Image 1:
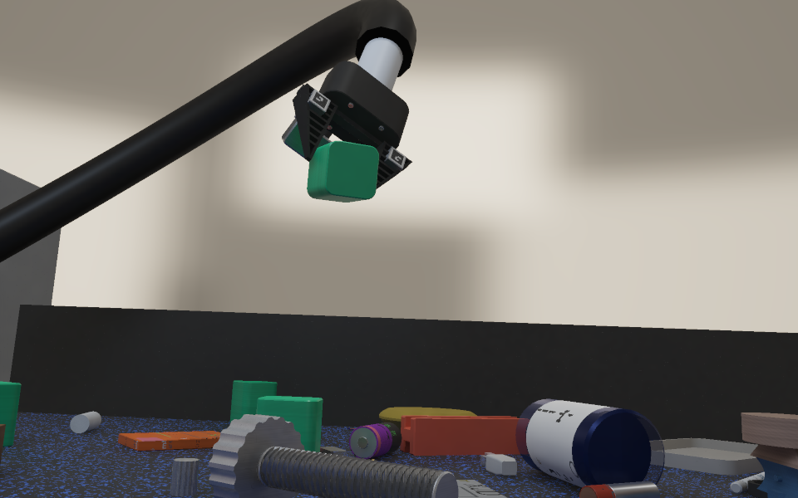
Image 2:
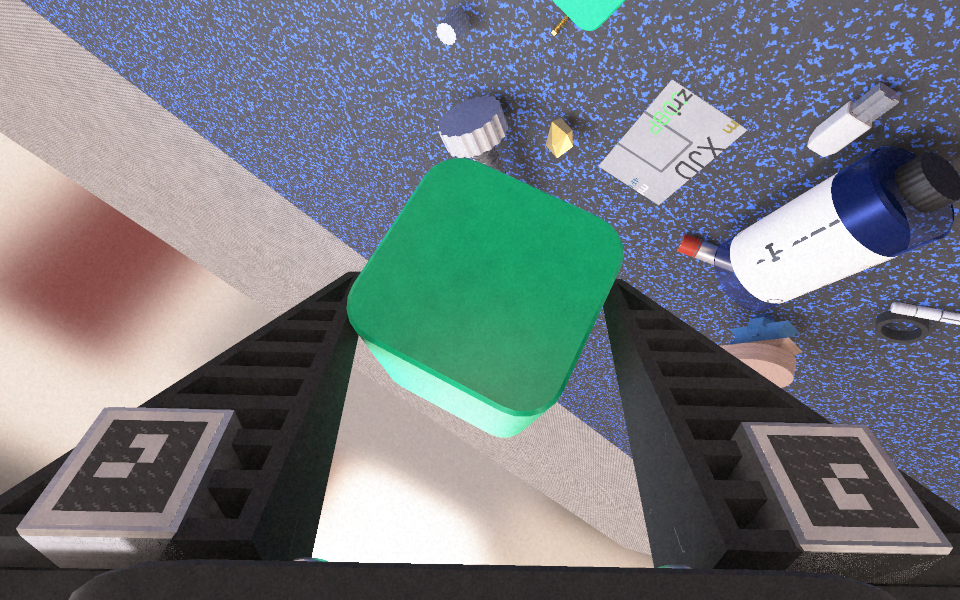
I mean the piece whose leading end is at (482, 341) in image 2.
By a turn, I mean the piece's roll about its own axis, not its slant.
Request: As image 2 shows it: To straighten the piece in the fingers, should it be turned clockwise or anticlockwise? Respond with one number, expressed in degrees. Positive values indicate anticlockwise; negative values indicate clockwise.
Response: +26
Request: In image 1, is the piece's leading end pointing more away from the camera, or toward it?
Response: Toward
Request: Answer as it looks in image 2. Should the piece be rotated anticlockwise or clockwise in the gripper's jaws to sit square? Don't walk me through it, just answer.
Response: Anticlockwise
